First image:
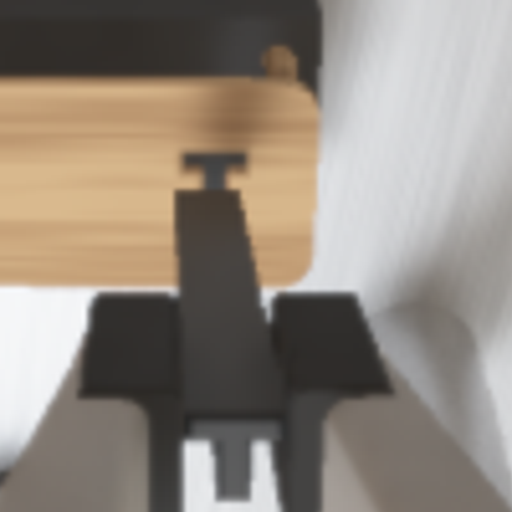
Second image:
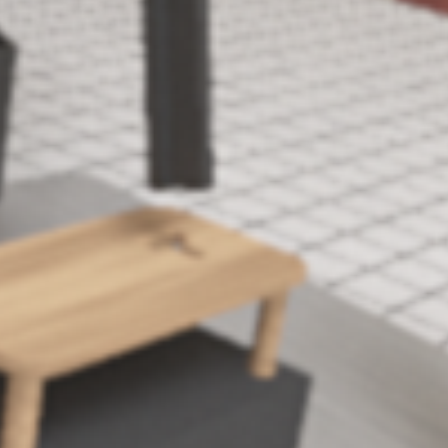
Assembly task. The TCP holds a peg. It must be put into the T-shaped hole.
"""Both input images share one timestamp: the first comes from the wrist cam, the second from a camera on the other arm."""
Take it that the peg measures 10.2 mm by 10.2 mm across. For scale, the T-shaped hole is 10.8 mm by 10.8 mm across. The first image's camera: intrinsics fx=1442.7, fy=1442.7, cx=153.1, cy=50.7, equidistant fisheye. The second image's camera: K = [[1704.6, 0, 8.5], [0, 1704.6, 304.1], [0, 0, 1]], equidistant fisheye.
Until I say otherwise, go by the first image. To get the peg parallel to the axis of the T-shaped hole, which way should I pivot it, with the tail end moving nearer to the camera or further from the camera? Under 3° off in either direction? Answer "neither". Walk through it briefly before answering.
Tip at (206, 220)
50 mm back along its center line: (220, 341)
If it were straight, that would be at (208, 422)
The difference has a component of 74.6 px nearer to the camera
At about 6.47 px/mm, that's 74.6 / 6.47 = 11.5 mm
Its tail end leans asin(11.5 / 50) = 13° that way, so its tip points further from the camera
Final answer: Further
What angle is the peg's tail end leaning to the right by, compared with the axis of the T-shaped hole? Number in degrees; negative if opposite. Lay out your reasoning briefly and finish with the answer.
Tip at (206, 220)
50 mm back along its center line: (220, 341)
If it were straight, that would be at (208, 422)
The difference has a component of 13.5 px to the right
At about 8.17 px/mm, that's 13.5 / 8.17 = 1.7 mm
Its tail end leans asin(1.7 / 50) = 2° that way, so its tip points to the left
Final answer: 2
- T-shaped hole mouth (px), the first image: (214, 182)
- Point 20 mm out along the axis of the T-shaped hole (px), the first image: (216, 248)
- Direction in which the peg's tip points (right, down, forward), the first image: [0.00, -0.18, 0.98]
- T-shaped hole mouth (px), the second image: (180, 245)
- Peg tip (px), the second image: (186, 190)
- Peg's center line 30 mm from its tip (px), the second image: (181, 24)
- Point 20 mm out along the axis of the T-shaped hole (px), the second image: (196, 142)
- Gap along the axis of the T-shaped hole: 11.2 mm
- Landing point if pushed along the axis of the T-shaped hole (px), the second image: (177, 247)
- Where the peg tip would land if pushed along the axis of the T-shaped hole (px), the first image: (205, 184)
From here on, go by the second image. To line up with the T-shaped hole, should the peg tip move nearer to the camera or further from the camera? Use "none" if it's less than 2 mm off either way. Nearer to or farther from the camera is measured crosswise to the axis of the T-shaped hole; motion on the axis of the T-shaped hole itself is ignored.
none
